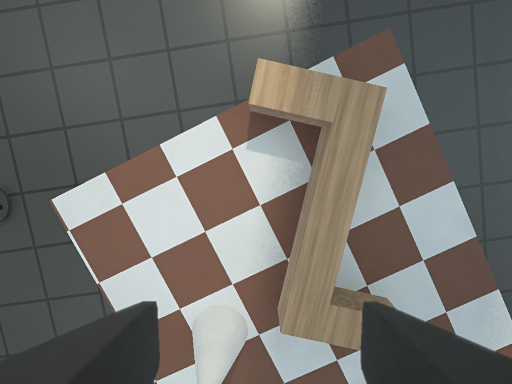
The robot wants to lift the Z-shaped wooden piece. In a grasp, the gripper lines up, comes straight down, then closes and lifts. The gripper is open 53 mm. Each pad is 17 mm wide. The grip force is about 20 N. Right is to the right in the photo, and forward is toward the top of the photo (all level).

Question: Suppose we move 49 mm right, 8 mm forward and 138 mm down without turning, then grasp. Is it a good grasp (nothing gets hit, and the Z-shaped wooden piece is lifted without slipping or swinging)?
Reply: Yes

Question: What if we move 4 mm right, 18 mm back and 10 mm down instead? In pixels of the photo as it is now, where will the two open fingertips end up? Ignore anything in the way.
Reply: [184, 367] and [359, 368]
